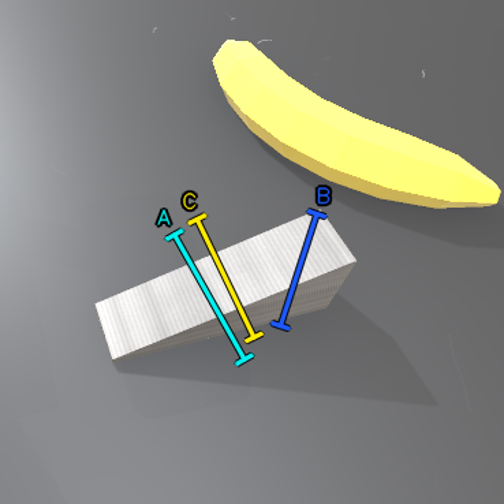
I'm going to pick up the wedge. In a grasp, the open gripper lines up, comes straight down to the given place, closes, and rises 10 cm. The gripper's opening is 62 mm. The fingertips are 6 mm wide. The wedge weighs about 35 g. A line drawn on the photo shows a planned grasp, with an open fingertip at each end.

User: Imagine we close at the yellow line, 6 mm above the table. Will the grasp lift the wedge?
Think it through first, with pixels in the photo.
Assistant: Open fingertips: (197, 219) and (254, 337)
Way in: clear.
The fingers overlap it by 15 mm from their tips.
Width at the pads: 25 mm
Once gripped, the pads press on it head-on.
Weight: about 35 g
Center of mass: (244, 286), 4 mm horizontally from the middle of where it's gripped
The pads can hold that.
Answer: Yes
